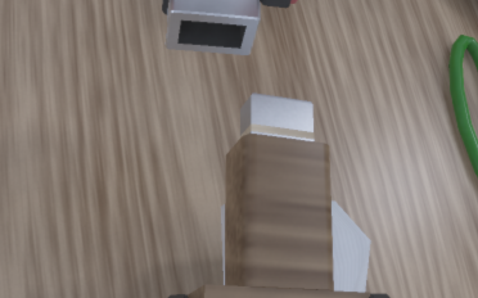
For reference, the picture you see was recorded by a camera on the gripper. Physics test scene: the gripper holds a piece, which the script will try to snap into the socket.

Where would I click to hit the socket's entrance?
(211, 34)

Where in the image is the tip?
(276, 103)

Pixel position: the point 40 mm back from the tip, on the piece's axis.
(278, 282)

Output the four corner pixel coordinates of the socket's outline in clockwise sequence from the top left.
(180, 20), (246, 25), (240, 48), (177, 43)

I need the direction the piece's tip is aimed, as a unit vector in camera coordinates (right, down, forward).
[-0.01, -0.98, 0.21]

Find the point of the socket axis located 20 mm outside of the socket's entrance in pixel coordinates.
(210, 104)

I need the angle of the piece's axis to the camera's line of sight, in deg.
65°

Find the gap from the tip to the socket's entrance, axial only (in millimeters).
18.3 mm

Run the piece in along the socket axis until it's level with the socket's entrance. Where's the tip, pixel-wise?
(273, 40)

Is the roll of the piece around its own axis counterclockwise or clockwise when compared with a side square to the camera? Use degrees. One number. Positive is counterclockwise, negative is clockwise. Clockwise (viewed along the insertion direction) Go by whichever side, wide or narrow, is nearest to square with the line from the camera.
-21

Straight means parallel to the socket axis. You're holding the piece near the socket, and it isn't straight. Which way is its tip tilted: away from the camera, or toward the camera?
toward

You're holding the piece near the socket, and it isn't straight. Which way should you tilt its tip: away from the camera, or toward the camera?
away

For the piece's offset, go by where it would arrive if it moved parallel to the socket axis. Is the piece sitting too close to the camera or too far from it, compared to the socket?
Too far

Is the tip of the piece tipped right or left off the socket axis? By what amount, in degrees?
Right, 1°

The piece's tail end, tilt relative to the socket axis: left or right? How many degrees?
Left, 1°

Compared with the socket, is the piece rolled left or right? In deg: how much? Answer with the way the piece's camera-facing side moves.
Right, 9°

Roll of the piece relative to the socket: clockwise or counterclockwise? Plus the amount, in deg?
Clockwise, 9°
